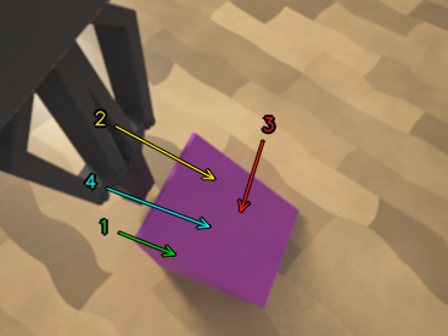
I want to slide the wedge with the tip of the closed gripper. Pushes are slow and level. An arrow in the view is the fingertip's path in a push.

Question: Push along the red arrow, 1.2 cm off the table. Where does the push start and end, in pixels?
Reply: From [262, 141] to [241, 210]

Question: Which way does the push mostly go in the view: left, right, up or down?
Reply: down

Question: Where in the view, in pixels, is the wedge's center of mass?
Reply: [214, 223]

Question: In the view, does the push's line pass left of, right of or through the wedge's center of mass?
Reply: Right of it

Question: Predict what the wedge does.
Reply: It slides, and turns clockwise by about 10° (seen from above).
